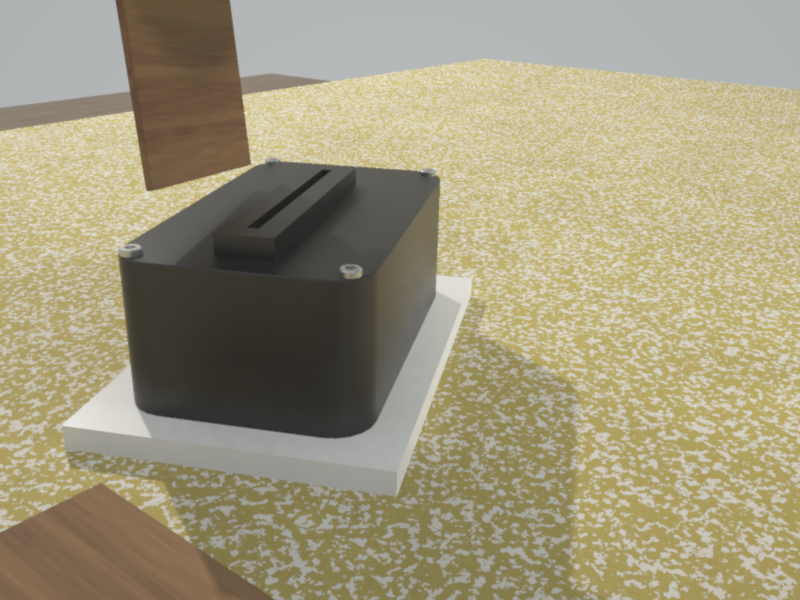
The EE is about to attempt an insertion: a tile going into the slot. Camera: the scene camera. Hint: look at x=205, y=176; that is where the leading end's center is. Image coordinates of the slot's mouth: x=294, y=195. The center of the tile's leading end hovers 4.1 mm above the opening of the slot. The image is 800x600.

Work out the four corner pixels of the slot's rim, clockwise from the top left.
x=246, y=227, x=322, y=169, x=331, y=170, x=258, y=228
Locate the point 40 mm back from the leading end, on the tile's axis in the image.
x=185, y=36
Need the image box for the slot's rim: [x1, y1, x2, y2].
[246, 169, 331, 228]
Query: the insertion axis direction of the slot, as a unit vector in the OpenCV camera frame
[-0.02, 0.93, 0.38]
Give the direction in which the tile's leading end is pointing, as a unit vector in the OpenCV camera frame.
[0.09, 0.97, 0.24]
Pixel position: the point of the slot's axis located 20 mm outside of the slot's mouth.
x=292, y=127
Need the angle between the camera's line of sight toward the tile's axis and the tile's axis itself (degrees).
86°
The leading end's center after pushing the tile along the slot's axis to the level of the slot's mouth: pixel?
x=206, y=189
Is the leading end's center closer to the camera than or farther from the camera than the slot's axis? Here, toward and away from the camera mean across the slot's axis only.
Farther
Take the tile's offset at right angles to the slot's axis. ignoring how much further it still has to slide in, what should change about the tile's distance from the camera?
make it closer
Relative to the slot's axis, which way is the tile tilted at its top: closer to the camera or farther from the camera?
Farther
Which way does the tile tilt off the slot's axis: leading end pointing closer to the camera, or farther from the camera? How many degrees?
Closer, 9°
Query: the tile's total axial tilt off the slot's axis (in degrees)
10°
